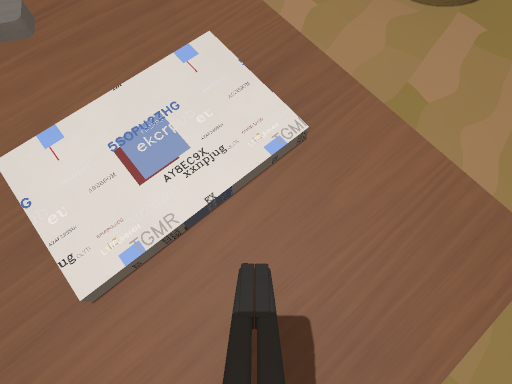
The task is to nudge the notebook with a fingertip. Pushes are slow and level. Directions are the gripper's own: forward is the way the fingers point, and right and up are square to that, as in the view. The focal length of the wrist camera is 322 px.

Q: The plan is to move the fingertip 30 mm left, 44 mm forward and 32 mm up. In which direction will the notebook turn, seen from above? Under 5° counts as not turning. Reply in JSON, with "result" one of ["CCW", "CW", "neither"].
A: {"result": "CCW"}

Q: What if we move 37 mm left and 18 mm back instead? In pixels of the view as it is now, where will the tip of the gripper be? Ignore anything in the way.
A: [159, 303]

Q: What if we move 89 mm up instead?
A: [256, 50]

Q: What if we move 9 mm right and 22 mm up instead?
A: [277, 231]

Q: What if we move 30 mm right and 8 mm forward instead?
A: [320, 257]

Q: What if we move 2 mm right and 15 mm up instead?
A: [260, 244]
